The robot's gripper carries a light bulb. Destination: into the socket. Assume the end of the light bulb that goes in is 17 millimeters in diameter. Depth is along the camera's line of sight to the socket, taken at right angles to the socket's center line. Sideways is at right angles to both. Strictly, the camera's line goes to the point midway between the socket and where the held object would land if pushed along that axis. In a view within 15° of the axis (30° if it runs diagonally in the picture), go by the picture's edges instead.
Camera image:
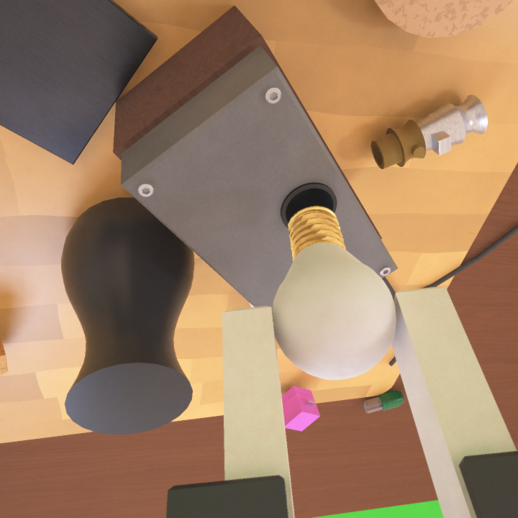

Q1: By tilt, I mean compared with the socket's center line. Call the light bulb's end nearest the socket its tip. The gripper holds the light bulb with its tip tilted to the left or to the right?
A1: The tip is tilted to the right.
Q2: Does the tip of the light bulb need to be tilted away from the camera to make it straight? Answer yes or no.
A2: yes
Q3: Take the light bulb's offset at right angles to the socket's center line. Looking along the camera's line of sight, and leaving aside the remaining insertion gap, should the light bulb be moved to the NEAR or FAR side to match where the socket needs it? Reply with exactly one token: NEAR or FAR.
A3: FAR
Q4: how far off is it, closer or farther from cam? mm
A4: closer, 5.6 mm
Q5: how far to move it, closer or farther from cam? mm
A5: farther, 5.6 mm
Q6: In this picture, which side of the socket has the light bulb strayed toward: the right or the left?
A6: It has strayed toward the left.
